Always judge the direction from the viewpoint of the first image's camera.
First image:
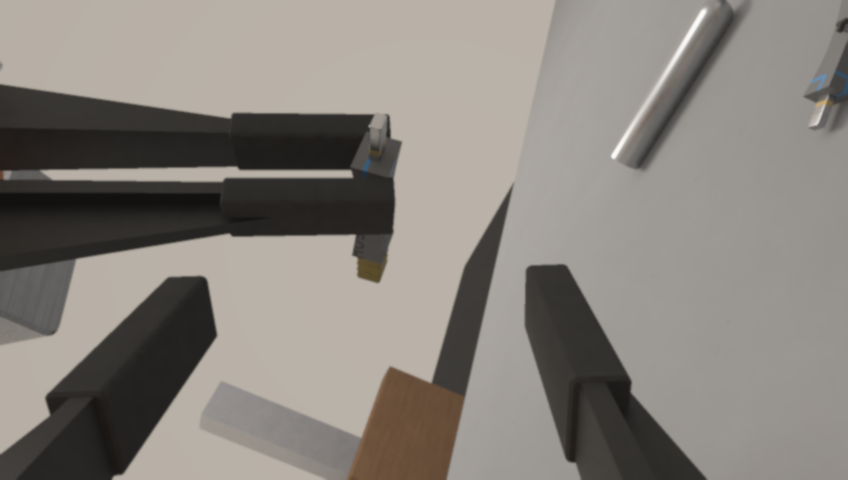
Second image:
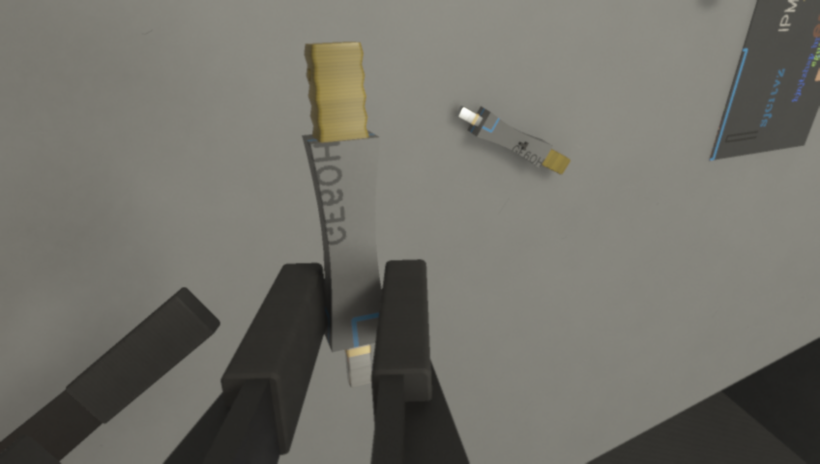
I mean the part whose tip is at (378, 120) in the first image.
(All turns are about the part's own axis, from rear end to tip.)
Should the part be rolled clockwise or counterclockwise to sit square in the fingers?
counterclockwise
